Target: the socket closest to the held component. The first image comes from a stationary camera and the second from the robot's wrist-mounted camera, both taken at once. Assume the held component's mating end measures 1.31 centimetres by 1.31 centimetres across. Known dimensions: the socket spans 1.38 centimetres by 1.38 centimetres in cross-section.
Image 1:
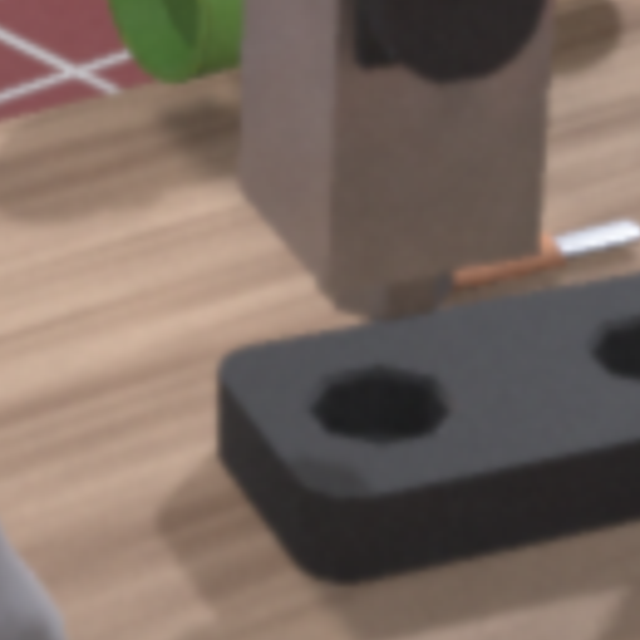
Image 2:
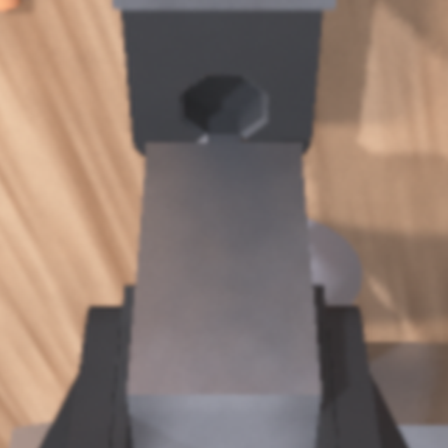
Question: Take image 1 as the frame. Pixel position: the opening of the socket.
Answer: (380, 404)
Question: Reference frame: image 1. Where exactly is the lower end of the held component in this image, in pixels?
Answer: (384, 290)
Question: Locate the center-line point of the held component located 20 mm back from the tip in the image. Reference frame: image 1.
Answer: (391, 112)
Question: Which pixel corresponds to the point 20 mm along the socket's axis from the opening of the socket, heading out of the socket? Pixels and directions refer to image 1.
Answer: (387, 231)
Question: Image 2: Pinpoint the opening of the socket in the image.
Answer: (224, 108)
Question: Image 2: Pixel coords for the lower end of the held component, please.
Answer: (224, 161)
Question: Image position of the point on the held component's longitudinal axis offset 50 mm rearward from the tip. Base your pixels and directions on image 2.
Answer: (224, 422)
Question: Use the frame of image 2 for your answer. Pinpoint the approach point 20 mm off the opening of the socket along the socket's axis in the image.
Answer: (224, 190)
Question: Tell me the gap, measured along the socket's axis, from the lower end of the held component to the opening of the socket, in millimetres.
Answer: 13.3 mm
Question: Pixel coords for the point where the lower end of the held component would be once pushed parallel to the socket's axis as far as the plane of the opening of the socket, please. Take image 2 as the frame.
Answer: (224, 108)
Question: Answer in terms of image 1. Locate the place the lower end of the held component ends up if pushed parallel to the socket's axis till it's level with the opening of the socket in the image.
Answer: (380, 404)
